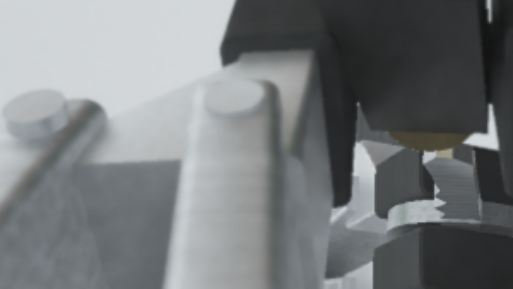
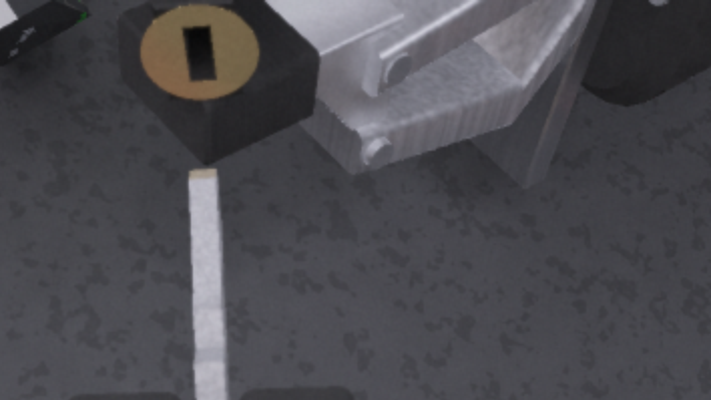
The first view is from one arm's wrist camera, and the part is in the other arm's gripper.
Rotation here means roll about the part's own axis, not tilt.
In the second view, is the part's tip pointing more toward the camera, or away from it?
away
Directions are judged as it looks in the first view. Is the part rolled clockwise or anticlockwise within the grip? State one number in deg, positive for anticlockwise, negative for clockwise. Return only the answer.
-5
